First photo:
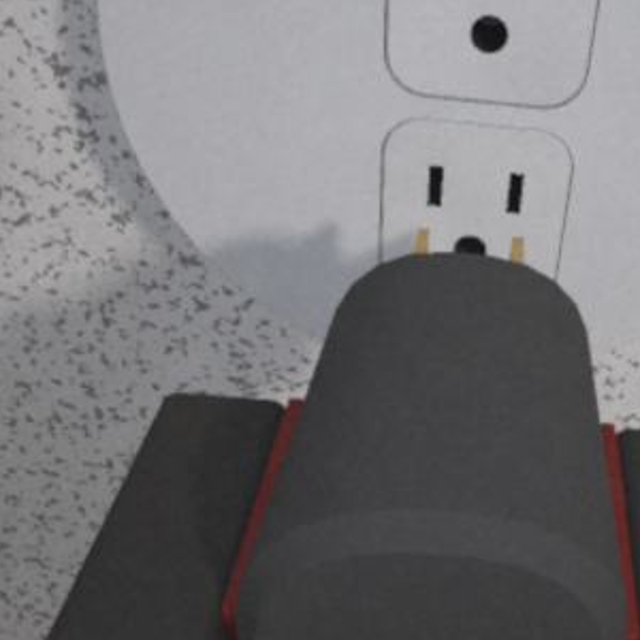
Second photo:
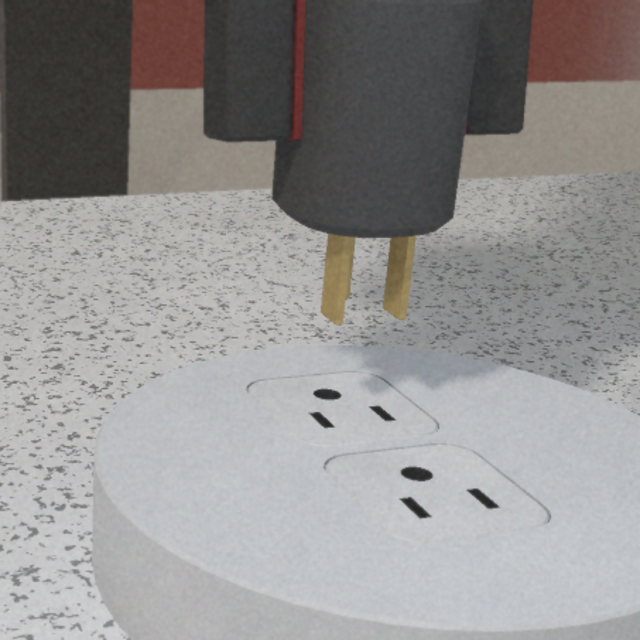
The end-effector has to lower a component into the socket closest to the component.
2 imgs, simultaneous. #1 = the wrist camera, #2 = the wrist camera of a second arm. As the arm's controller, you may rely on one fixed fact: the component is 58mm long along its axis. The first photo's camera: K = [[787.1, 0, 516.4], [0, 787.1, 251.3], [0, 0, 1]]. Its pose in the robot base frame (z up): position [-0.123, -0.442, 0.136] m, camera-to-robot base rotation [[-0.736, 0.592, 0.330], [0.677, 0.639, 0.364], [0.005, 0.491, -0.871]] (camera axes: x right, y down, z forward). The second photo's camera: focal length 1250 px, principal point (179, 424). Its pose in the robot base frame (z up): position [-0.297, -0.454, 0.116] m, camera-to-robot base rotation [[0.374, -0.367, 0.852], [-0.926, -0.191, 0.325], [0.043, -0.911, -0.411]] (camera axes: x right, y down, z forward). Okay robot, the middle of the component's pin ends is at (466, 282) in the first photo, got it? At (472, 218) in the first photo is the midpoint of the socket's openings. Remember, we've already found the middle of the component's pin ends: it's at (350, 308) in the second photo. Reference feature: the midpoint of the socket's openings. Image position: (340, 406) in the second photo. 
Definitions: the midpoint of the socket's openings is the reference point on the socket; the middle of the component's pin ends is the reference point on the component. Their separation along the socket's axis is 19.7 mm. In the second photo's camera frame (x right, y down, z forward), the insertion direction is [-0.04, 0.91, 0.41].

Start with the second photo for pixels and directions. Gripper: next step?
It's lined up and straight, so slide it straight in.
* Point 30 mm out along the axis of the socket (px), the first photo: (462, 324)
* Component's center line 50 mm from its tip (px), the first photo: (436, 591)
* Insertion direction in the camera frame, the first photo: [0.00, -0.49, 0.87]
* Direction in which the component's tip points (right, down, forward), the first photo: [0.00, -0.49, 0.87]
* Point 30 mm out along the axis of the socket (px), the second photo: (356, 254)
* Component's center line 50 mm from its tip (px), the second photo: (379, 27)
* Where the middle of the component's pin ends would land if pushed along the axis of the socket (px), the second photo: (340, 405)
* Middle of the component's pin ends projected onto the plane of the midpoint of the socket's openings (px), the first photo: (472, 219)
